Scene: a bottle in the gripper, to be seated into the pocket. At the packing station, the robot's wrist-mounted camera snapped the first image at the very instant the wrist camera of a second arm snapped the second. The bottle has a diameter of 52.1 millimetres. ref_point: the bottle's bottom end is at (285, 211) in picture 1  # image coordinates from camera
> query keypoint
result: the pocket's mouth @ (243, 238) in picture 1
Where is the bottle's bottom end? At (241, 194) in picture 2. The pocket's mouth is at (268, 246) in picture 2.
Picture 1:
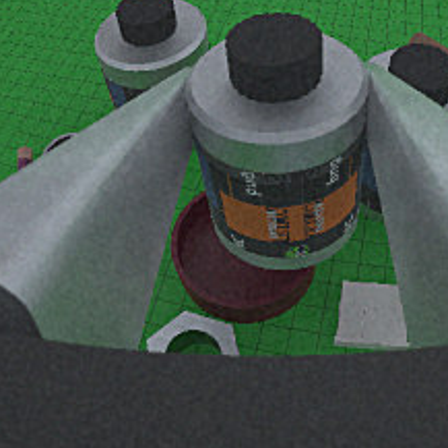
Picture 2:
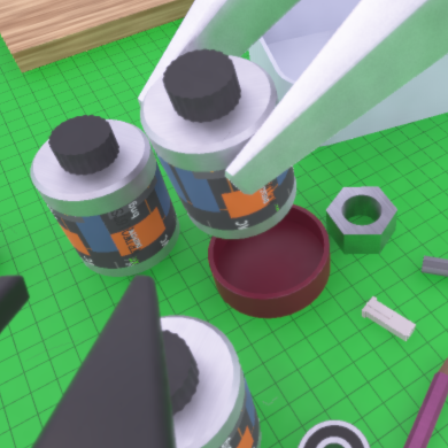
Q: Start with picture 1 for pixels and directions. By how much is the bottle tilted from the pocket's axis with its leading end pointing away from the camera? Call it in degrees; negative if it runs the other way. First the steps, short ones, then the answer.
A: If it were straight, the bottle would be seen about 32° from end-on
It's seen about 38° from end-on
Its back end leans 38 - 32 = 6° further from the camera, so its leading end points nearer to the camera
=> -6
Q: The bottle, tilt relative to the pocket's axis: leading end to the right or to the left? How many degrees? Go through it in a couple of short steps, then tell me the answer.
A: Leading end at (285, 211)
50 mm back along its center line: (278, 105)
If it were straight, that would be at (283, 118)
The difference has a component of 3.2 px to the left
At about 3.46 px/mm, that's 3.2 / 3.46 = 0.9 mm
Its back end leans asin(0.9 / 50) = 1° that way, so its leading end points to the right
=> 1° right
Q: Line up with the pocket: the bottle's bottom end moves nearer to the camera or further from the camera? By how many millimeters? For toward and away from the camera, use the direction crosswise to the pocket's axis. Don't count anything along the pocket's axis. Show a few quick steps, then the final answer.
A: Picture 1: leading end at (285, 211), pocket at (243, 238)
Picture 2: leading end at (241, 194), pocket at (268, 246)
Let g be the gap along the axis, d the offset away from picture 1's camera, and s the offset to the right in picture 1
s ≈ 16.8 mm
In picture 1 it looks 7.4 mm out along the axis: 0.49 g + 0.87 d - 0.07 s = 7.4
In picture 2 it looks 26.4 mm out along the axis: 0.61 g - 0.5 d + 0.62 s = 26.4
Solving: g = 23.5 mm, d = -3.4 mm
=> 3.4 mm further
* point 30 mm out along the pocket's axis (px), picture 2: (261, 206)
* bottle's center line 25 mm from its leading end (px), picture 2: (229, 159)
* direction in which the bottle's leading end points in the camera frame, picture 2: [0.06, 0.56, 0.83]
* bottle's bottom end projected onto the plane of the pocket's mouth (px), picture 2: (248, 225)
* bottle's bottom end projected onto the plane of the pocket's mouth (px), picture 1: (286, 242)
